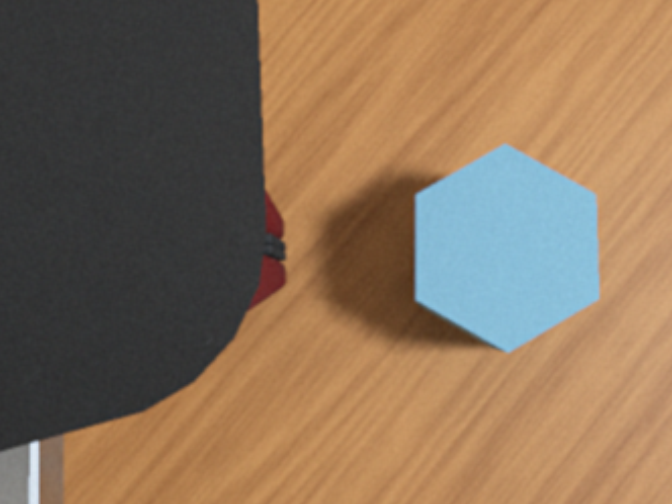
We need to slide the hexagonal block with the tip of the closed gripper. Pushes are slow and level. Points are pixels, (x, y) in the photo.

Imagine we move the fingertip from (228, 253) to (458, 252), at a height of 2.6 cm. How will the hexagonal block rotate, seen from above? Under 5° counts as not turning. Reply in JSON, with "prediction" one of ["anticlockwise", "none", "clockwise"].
{"prediction": "none"}
